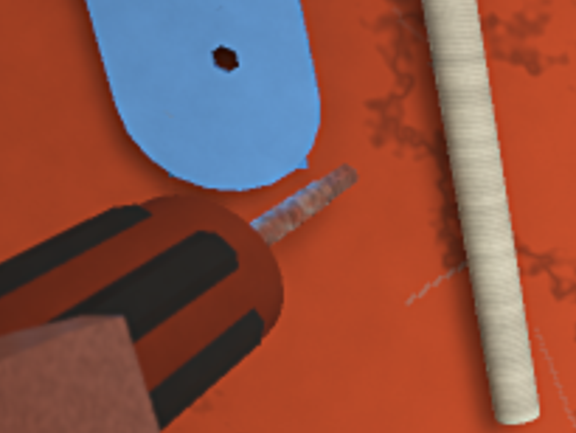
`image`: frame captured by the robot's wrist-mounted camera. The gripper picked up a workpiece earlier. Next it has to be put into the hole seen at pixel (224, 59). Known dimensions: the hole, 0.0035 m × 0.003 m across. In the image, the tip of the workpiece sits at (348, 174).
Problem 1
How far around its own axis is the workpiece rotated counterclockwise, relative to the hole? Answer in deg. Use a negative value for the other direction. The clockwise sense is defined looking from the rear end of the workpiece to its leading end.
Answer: 0.0
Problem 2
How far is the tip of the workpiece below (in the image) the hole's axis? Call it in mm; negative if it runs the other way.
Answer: 15
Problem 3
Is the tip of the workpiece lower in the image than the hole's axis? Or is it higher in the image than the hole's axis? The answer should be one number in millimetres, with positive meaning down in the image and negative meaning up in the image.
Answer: 15
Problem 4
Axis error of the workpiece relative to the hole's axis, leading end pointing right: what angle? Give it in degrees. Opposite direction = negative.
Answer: 17.1
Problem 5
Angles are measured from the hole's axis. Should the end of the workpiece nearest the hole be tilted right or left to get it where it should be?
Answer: left
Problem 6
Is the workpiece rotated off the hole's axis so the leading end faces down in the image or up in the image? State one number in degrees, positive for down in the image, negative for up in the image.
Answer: -1.1
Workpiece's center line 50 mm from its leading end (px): (166, 298)
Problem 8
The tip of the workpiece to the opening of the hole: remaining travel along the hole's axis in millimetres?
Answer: Can't tell exactly from nearly end-on: about 0 to 15 mm. A look from the side would help.
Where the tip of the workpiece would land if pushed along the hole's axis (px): (349, 170)
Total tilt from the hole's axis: 17.1°
